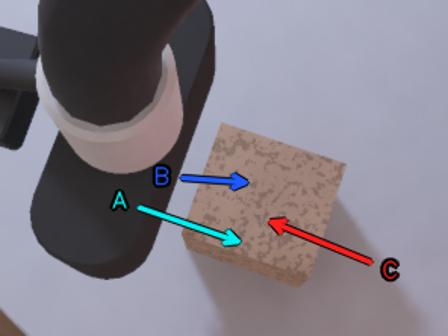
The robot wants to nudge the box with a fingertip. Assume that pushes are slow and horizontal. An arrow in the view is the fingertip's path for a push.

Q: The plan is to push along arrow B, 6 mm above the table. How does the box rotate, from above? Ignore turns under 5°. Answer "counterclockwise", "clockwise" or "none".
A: clockwise
